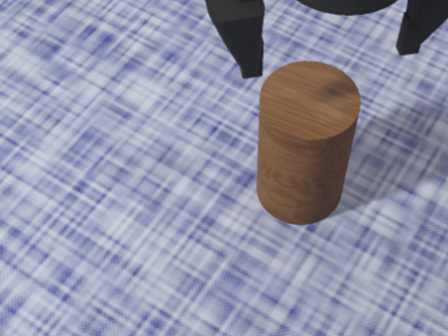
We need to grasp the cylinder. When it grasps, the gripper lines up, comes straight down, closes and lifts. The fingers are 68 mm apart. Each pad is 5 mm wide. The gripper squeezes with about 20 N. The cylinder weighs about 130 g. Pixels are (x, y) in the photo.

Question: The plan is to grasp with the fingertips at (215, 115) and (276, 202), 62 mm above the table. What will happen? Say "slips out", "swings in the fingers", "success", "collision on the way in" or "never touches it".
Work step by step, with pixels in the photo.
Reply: Way in: clear.
Between the pads: nothing. They close 10 mm to the side of it.
Answer: never touches it
